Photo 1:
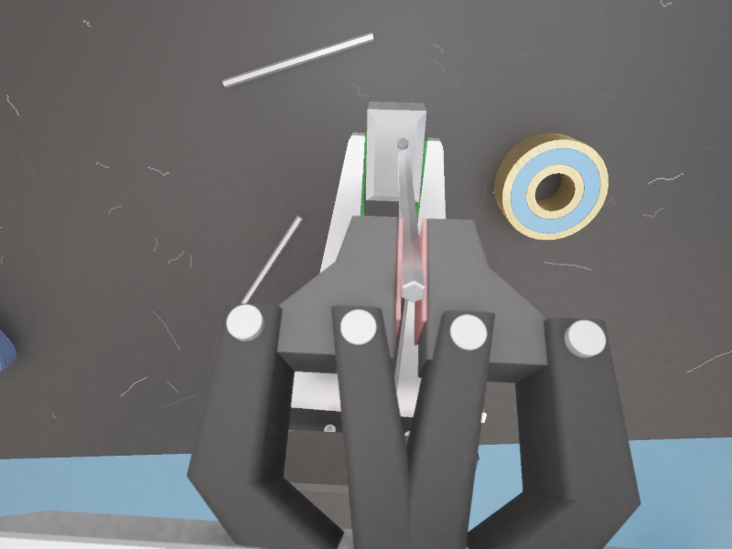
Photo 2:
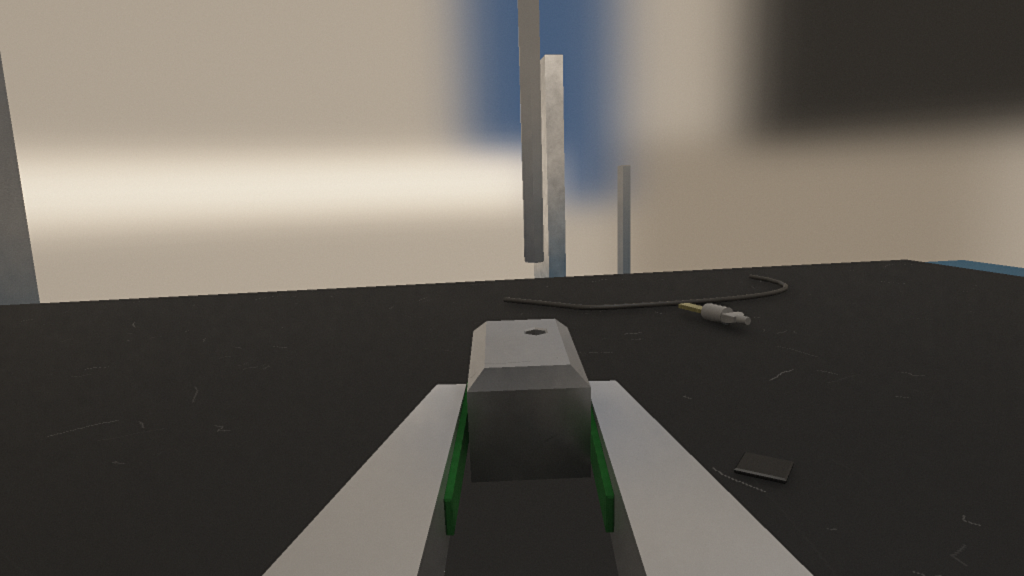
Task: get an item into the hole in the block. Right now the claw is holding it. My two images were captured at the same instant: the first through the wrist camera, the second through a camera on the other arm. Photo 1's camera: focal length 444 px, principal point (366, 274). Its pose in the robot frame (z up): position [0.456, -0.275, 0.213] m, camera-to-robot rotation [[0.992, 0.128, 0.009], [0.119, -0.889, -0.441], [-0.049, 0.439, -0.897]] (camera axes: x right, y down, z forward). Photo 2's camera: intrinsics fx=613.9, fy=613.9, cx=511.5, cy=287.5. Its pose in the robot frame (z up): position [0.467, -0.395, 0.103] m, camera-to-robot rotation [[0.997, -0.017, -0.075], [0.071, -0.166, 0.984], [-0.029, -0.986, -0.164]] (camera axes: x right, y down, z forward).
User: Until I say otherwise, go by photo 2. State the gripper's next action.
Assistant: It's lined up and straight, so push it straight in.
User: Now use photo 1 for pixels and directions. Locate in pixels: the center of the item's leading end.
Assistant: (403, 155)
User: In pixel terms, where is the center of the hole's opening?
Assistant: (402, 144)
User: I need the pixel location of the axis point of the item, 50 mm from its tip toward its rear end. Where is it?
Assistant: (409, 234)
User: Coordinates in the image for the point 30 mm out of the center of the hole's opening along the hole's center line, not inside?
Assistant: (405, 177)
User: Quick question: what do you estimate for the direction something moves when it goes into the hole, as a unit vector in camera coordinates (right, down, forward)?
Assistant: [0.05, -0.50, 0.86]
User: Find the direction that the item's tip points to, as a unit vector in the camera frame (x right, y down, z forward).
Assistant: [0.05, -0.50, 0.86]
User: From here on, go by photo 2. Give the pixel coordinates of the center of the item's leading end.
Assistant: (534, 261)
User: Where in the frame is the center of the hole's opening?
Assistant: (535, 331)
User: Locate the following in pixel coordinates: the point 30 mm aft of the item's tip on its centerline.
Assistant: (529, 61)
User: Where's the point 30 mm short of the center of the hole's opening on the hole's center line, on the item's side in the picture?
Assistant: (531, 142)
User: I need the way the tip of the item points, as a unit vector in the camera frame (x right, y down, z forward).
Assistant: [0.03, 0.97, 0.23]
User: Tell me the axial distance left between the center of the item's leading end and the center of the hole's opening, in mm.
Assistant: 11.6 mm
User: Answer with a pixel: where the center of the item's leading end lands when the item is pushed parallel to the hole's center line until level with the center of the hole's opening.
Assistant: (535, 331)
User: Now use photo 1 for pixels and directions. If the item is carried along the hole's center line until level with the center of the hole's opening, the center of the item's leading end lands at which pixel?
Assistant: (402, 144)
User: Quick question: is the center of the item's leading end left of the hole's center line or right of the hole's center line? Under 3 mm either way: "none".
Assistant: none
